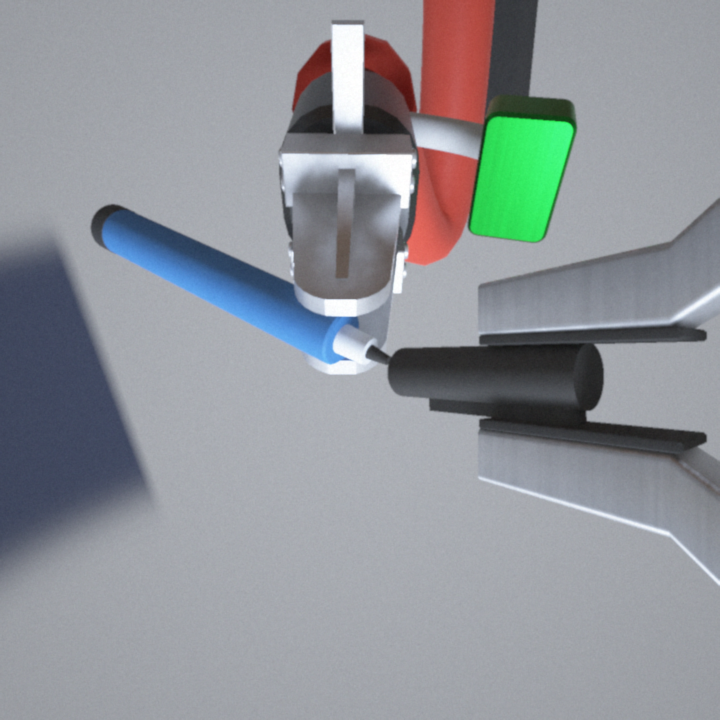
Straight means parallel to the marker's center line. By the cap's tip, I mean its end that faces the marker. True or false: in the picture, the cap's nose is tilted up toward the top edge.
False

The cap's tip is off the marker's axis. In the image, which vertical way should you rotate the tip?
Up

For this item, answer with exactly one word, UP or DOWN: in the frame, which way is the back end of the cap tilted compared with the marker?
UP

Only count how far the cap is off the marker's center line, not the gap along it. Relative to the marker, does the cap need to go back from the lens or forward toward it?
Back from the lens, 7 mm.

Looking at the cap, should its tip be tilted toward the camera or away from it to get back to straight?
toward

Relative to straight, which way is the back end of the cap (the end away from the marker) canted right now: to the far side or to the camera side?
Camera side
